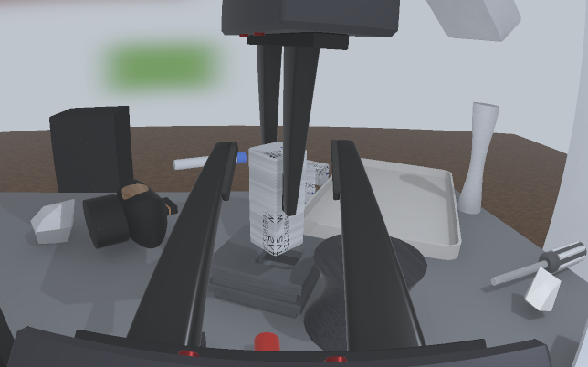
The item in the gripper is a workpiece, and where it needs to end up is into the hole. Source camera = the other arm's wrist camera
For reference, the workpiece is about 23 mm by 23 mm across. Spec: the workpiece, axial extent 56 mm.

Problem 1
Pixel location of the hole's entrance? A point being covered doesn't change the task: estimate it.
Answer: (278, 255)

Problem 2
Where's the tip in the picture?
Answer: (276, 242)

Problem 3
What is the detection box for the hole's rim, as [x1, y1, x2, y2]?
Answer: [252, 242, 303, 268]

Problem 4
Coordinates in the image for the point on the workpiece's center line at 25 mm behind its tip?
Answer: (276, 203)

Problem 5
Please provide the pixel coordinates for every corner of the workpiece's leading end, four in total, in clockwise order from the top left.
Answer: (250, 241), (277, 229), (303, 243), (275, 256)

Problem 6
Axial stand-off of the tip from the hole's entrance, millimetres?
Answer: 20.3 mm

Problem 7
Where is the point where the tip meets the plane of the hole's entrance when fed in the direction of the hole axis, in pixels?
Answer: (276, 271)

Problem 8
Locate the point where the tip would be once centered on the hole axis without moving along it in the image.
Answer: (279, 227)

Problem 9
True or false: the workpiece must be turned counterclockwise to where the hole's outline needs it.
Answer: True

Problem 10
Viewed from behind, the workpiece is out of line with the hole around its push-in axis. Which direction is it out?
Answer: Clockwise

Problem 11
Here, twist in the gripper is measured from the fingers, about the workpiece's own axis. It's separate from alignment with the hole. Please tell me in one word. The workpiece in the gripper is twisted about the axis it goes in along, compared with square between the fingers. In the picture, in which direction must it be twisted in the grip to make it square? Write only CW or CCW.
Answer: CW

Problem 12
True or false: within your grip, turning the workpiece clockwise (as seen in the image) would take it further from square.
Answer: False

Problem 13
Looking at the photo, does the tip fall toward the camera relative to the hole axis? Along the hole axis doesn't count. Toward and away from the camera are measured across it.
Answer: yes

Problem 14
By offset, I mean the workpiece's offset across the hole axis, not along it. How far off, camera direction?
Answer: 19.5 mm too close to the camera.

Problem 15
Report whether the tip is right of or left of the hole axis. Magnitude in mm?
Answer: 1.5 mm left

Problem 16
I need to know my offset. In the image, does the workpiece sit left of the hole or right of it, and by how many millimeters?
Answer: Left of it, 1.5 mm

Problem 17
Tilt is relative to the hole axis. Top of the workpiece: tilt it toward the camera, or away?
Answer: Away

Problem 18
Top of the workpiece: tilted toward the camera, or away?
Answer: Toward
